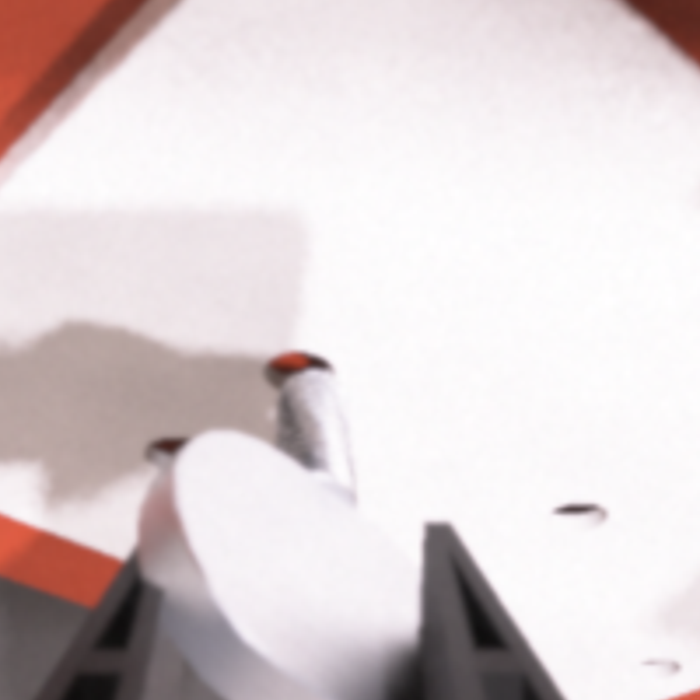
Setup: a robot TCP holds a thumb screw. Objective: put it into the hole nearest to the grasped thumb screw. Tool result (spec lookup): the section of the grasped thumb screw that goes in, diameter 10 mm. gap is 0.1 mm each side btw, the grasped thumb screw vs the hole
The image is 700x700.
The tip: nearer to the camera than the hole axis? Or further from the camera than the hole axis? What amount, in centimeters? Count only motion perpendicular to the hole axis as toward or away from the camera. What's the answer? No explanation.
0.06 cm further
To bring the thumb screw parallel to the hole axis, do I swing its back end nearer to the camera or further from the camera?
further
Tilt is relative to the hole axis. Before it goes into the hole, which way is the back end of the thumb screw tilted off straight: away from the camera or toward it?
The back end is tilted 24° toward the camera.
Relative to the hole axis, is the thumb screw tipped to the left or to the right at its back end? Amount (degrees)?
1° right
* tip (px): x=313, y=402
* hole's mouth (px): x=299, y=372
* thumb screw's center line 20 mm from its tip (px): x=315, y=500
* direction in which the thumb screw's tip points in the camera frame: [0.00, -0.27, 0.96]
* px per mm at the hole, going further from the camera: 4.3
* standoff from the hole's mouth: 0.42 cm
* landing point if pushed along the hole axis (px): x=313, y=375
